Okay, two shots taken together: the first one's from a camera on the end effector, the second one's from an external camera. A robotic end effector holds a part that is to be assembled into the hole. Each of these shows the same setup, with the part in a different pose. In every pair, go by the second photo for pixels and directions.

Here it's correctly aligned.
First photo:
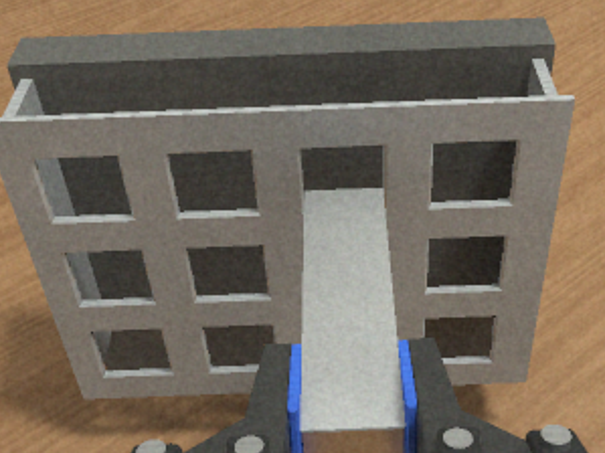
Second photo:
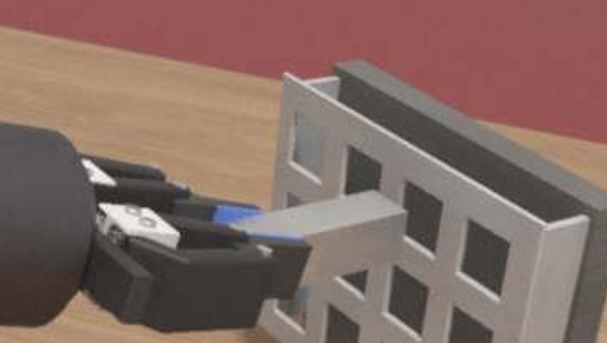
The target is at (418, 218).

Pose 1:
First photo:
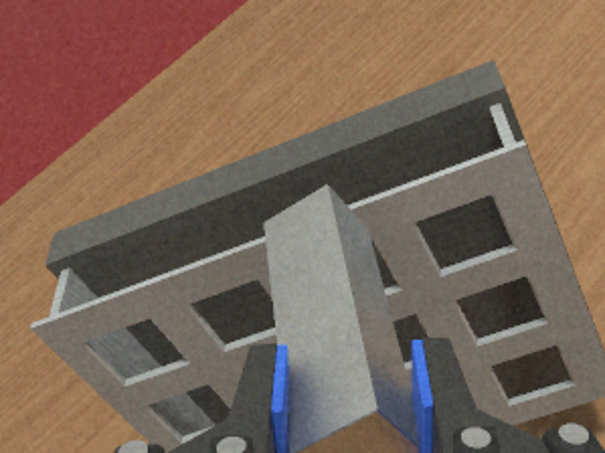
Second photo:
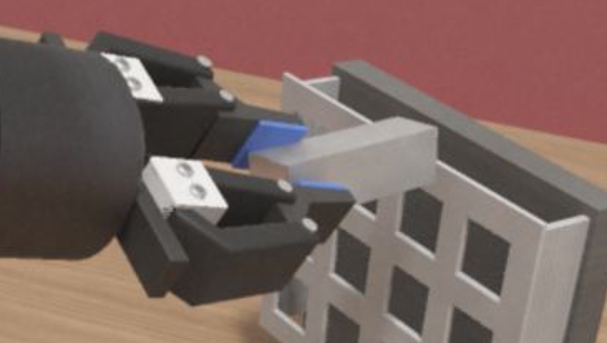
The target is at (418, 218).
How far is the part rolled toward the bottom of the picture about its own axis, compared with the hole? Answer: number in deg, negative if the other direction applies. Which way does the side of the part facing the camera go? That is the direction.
-9
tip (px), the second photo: (417, 149)

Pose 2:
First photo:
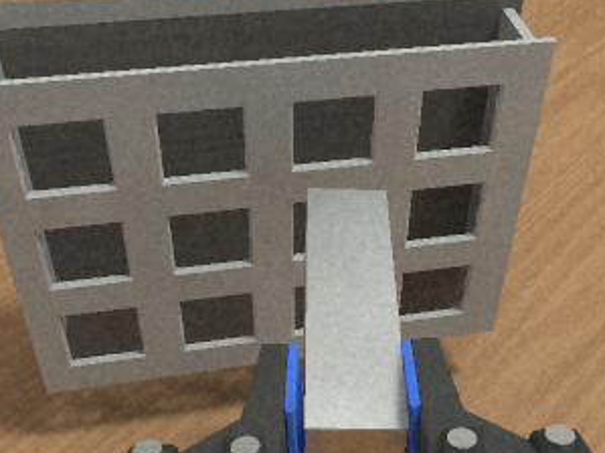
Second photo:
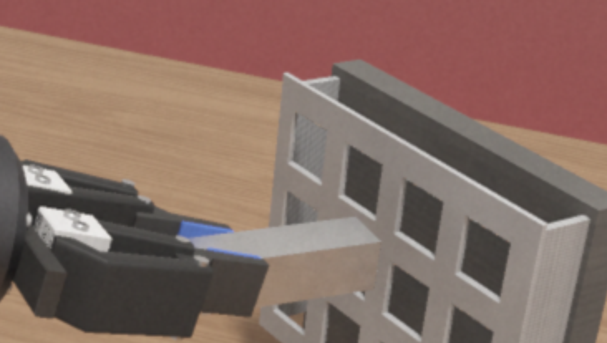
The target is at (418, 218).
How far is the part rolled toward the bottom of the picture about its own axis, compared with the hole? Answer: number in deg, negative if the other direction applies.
1
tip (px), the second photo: (365, 252)

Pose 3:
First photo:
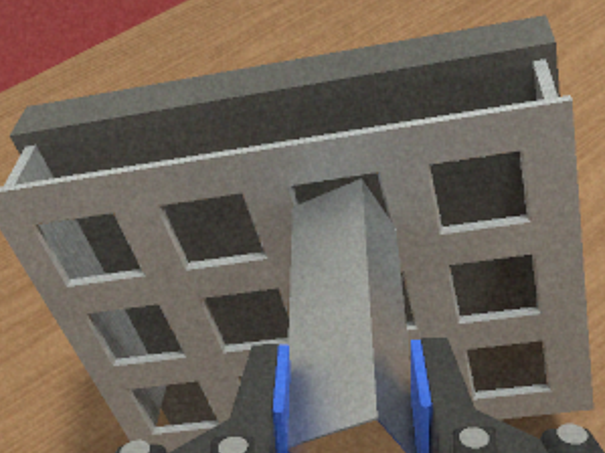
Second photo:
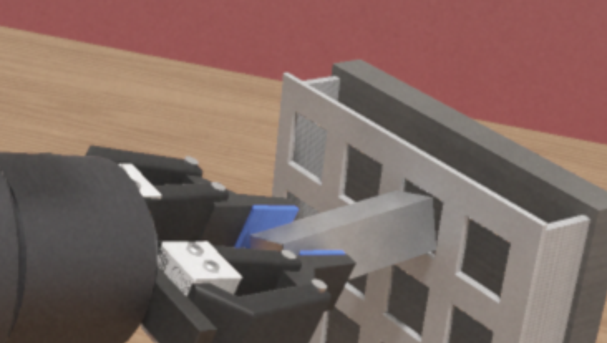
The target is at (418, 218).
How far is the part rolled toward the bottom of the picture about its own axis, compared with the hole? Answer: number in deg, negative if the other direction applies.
-15
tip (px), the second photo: (416, 219)

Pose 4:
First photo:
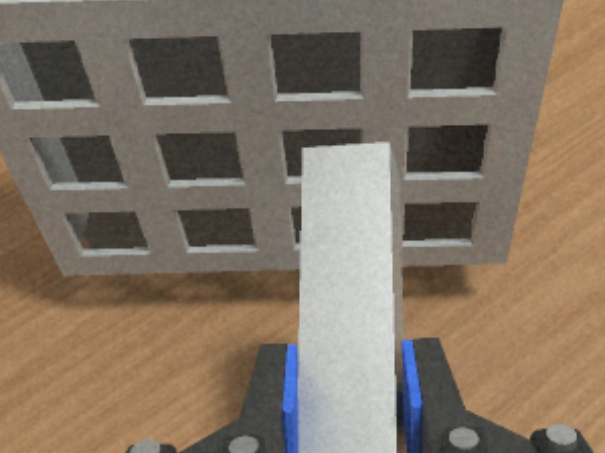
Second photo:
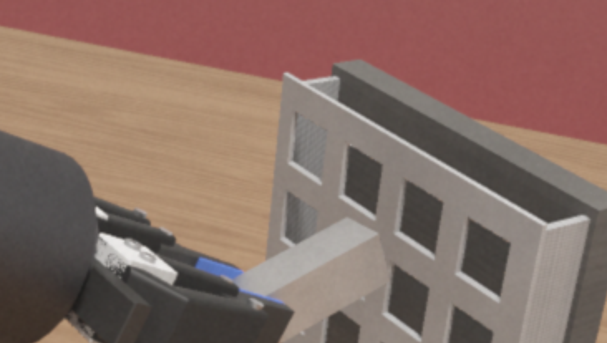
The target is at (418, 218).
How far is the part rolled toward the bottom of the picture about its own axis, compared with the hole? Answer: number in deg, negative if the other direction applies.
-9
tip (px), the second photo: (369, 248)

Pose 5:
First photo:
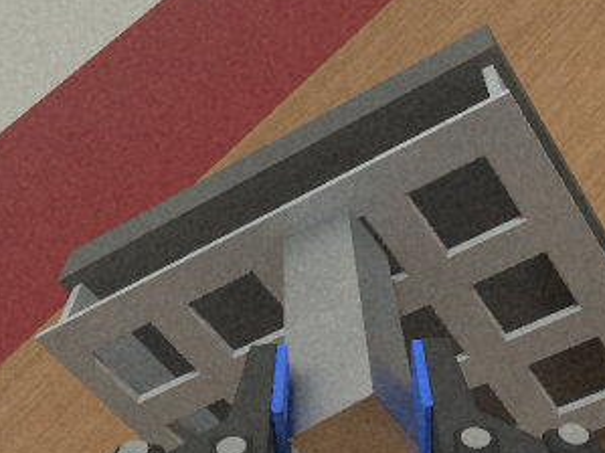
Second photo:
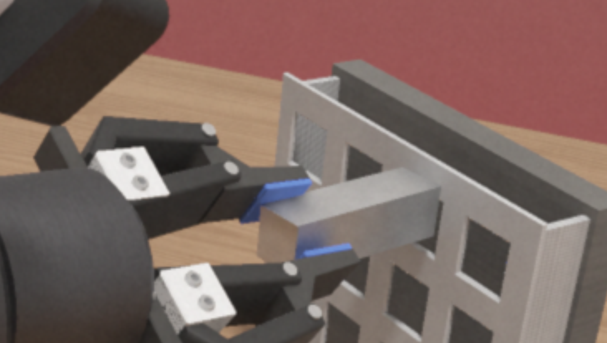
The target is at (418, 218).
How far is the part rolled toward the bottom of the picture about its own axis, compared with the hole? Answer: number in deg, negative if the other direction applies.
-1
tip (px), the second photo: (418, 201)
